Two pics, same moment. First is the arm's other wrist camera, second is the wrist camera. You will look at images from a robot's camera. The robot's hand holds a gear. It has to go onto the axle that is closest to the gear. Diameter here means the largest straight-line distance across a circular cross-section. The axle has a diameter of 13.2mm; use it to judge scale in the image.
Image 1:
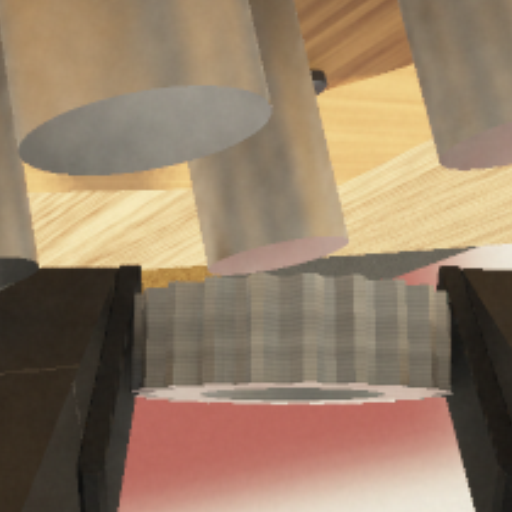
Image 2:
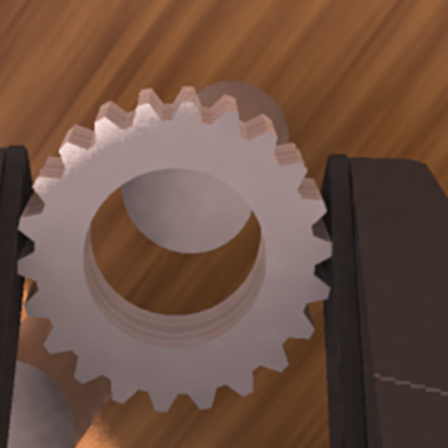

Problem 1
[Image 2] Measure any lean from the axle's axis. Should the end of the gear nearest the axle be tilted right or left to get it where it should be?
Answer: right
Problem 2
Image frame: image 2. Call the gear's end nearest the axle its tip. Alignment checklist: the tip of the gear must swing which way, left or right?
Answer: right
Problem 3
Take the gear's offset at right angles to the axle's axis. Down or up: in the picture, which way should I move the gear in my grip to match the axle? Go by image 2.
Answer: up
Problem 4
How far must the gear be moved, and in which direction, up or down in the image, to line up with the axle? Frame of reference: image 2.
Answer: 3 mm up
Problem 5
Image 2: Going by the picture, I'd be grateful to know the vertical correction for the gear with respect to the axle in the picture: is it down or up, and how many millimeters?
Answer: Up, 3 mm
